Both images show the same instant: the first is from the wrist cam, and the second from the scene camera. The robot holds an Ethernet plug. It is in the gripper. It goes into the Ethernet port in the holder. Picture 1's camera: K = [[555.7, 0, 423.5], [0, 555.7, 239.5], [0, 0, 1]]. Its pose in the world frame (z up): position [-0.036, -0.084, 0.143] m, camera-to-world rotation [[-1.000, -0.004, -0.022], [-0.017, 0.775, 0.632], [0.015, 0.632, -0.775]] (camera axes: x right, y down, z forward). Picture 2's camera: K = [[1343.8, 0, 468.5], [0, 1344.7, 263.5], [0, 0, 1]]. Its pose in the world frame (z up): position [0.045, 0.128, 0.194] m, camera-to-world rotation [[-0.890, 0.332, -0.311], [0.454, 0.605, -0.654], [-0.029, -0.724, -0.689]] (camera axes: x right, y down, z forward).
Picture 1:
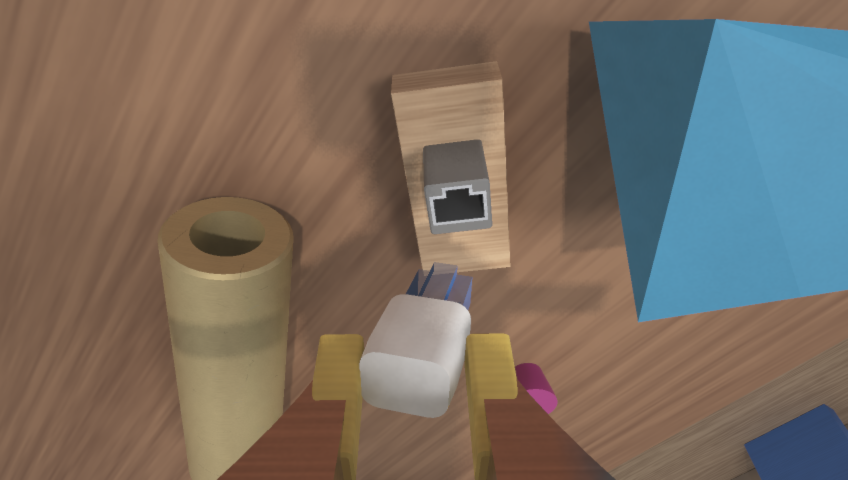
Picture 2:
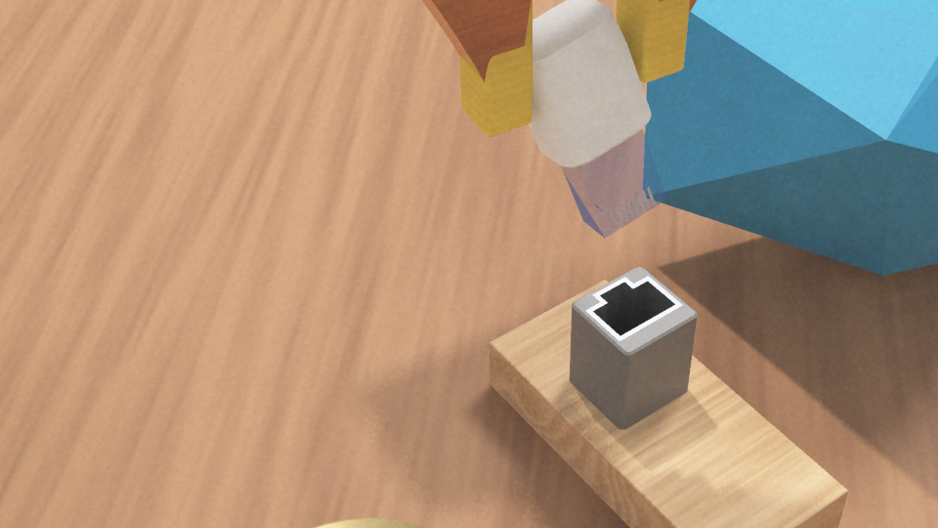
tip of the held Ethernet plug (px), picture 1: (444, 285)

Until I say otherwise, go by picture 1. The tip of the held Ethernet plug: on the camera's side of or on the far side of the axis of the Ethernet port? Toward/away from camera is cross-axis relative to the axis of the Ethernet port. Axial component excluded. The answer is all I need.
far side

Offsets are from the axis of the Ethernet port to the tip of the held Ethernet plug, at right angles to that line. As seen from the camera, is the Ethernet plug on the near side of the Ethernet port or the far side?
far
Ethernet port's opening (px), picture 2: (634, 308)
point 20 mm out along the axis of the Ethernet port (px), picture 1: (464, 262)
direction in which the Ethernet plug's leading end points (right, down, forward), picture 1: [0.23, -0.41, 0.88]
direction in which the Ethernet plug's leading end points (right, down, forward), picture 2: [0.36, 0.74, 0.57]
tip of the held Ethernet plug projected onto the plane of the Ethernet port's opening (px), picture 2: (617, 325)
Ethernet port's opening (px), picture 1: (459, 208)
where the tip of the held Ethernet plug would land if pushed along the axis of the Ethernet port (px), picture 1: (440, 215)

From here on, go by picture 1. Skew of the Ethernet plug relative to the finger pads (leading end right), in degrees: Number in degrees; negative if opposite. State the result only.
14.3

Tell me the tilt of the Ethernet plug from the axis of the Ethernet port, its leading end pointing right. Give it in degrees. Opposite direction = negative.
12.8

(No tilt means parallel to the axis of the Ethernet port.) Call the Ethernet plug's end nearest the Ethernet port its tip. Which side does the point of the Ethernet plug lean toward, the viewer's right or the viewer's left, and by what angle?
The viewer's right, 12.8°

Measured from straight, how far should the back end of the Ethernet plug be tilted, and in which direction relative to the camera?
15.8°, away from the camera

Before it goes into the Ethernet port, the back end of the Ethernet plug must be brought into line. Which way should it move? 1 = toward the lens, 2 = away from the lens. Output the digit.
2

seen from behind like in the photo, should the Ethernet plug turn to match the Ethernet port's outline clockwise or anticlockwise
anticlockwise

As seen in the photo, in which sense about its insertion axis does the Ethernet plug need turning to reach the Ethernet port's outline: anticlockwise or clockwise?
anticlockwise
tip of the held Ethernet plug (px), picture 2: (625, 211)
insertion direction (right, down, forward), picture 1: [-0.01, -0.63, 0.77]
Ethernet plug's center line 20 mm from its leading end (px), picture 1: (422, 338)
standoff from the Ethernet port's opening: 25.4 mm
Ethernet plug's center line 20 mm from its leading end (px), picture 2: (585, 106)

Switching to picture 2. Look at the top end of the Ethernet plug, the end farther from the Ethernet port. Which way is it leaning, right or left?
Left

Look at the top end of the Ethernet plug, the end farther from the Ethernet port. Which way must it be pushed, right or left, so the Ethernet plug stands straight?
Right

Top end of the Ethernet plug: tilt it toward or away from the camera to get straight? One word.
toward

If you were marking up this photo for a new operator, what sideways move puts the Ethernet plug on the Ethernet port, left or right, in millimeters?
Right, 2.6 mm

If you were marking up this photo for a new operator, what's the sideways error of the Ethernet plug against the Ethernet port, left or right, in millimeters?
Left, 2.6 mm
